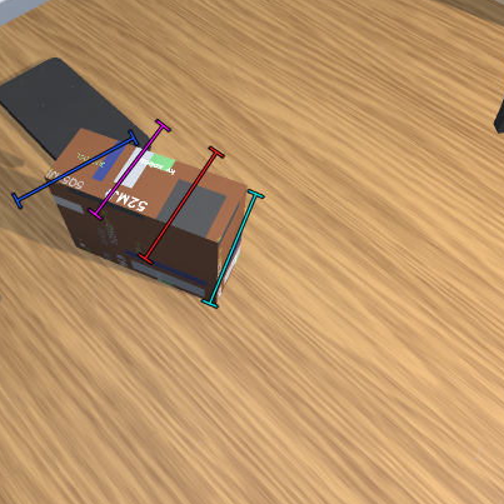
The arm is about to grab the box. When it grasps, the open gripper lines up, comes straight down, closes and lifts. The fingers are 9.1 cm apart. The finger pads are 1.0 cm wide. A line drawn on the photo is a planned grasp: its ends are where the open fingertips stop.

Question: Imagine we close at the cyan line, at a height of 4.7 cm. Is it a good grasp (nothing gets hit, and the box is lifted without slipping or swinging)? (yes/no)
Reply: yes
